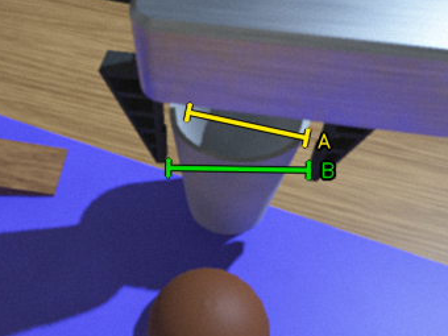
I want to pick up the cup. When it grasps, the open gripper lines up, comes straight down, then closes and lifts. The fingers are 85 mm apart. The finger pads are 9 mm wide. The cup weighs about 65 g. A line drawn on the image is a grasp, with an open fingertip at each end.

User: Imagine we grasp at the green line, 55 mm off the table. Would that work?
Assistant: Yes.
